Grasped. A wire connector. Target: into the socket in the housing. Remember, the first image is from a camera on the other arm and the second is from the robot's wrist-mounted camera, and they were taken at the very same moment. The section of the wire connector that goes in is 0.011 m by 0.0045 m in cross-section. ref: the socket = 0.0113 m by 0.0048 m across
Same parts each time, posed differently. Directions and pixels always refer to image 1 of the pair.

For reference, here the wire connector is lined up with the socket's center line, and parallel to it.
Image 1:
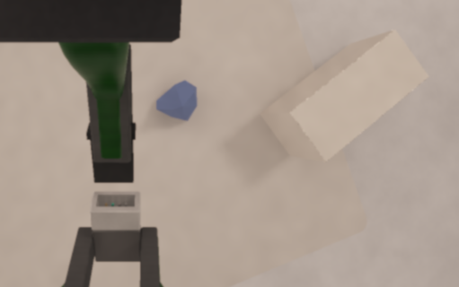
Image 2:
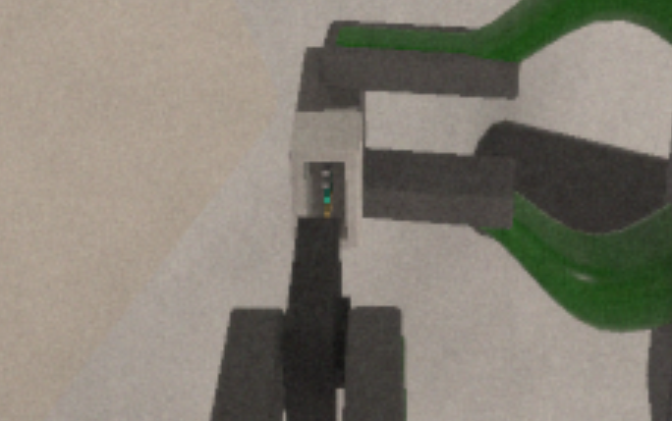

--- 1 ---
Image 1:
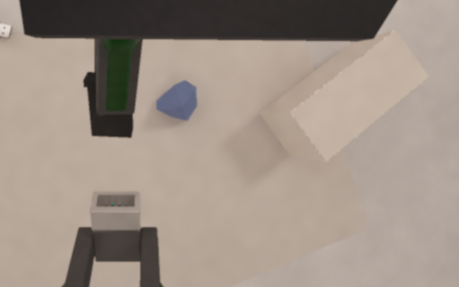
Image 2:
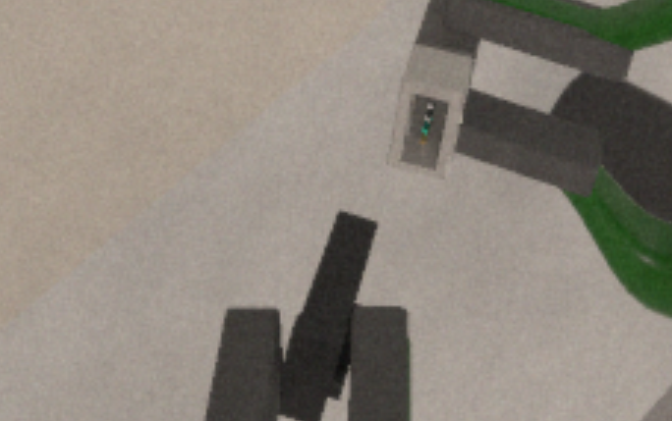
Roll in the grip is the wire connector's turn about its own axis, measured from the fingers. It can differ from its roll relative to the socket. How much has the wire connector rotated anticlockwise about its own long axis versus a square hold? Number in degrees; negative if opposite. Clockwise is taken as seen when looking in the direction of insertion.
-13
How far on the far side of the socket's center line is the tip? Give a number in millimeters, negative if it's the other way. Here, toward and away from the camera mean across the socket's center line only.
4
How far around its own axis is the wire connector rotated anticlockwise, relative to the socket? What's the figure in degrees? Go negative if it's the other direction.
-4

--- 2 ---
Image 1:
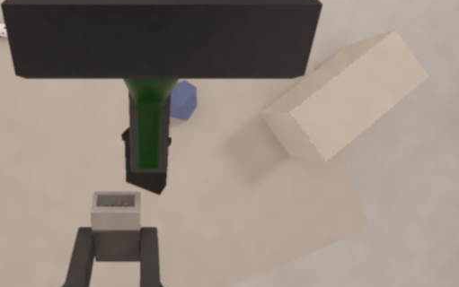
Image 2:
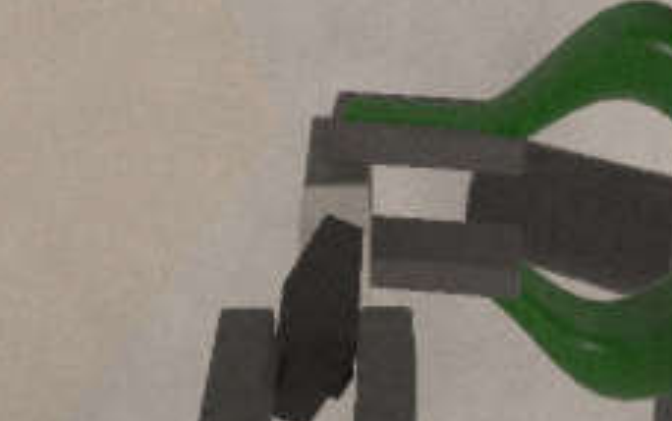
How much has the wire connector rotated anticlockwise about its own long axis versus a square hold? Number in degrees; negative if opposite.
-28
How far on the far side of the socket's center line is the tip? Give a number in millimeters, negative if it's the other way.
0
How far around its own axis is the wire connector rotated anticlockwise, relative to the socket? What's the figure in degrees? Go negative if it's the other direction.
-28
